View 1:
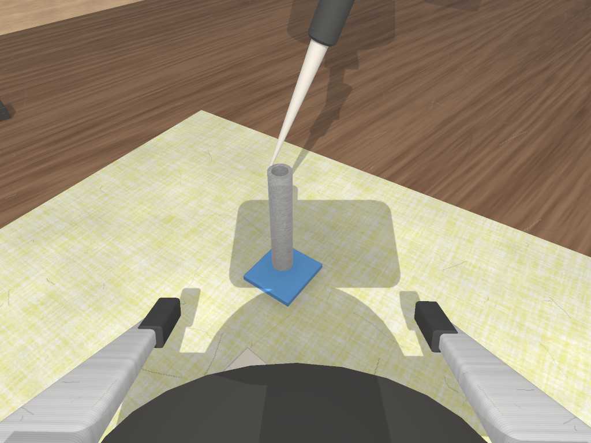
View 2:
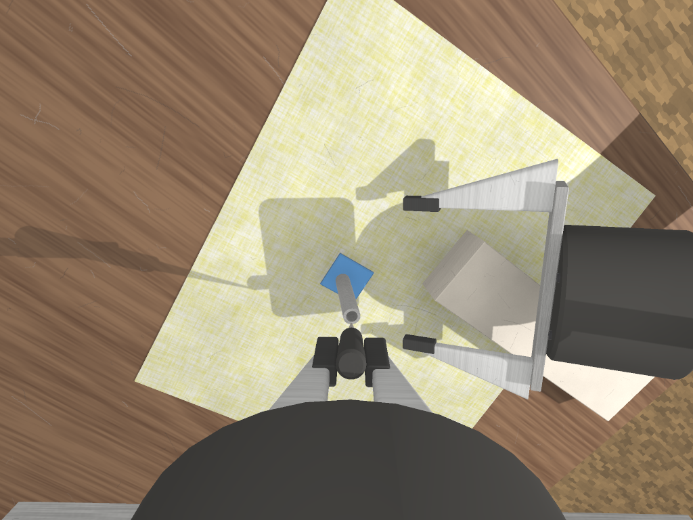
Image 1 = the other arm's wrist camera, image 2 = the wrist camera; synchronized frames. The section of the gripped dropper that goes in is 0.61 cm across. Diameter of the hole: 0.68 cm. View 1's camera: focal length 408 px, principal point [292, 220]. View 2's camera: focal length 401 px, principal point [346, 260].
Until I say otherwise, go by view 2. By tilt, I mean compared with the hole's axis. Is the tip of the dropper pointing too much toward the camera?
No
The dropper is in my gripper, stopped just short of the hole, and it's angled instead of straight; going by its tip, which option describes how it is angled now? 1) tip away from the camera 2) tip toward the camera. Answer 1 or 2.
1
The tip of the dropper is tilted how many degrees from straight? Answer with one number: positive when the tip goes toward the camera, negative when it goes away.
-22°
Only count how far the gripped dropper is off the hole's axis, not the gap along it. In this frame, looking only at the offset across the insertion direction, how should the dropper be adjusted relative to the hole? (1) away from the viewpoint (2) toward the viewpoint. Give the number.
2
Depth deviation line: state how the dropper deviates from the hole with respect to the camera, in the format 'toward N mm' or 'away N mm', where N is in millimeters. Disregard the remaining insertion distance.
away 3.2 mm
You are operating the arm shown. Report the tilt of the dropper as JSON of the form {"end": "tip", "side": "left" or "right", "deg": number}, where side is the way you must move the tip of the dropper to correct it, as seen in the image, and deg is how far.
{"end": "tip", "side": "left", "deg": 2}
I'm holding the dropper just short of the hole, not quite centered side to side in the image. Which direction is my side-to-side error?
Leftward.
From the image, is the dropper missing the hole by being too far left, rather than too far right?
Yes
